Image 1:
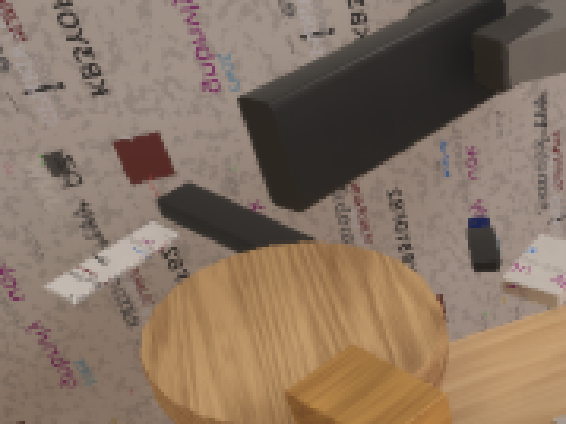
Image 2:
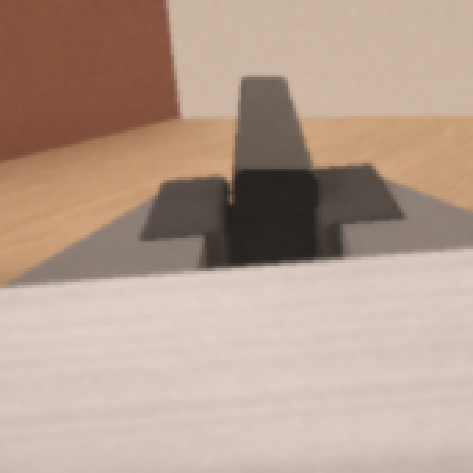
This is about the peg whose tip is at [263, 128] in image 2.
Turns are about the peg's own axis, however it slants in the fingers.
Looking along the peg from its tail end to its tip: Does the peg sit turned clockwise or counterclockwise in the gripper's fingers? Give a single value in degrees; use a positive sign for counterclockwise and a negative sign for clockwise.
-5
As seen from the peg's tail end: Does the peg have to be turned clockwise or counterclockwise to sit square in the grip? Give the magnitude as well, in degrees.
counterclockwise, 5°
